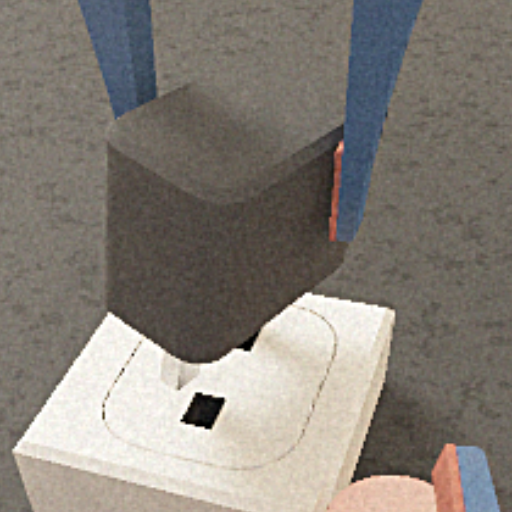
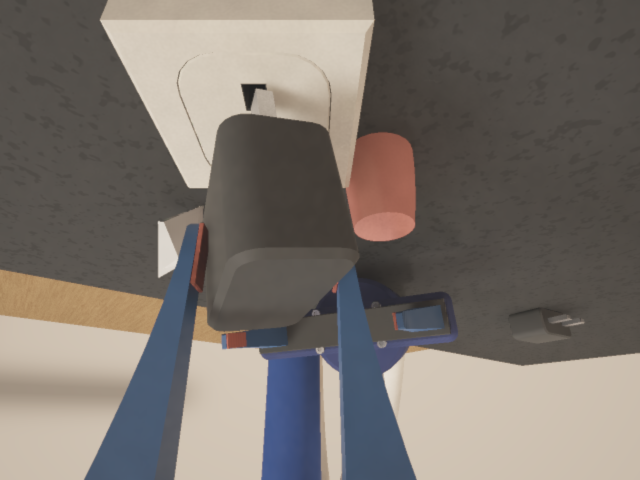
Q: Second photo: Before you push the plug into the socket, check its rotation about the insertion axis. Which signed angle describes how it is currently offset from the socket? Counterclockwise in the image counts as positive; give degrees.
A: -19°
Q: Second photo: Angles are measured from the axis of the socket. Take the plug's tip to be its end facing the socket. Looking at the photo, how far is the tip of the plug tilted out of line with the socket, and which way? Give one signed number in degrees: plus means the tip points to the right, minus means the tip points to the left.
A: -9°
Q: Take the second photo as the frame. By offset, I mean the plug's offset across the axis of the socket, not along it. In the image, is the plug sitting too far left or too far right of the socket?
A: Left
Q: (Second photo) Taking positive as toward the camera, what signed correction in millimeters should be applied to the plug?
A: -1.8 mm
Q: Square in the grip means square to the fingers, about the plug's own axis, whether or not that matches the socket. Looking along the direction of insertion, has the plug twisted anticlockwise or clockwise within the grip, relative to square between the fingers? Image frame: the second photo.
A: clockwise
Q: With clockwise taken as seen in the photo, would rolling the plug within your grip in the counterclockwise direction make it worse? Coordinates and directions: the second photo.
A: No
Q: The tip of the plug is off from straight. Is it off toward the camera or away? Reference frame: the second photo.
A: away
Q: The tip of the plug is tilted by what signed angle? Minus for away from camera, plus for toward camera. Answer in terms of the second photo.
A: -2°
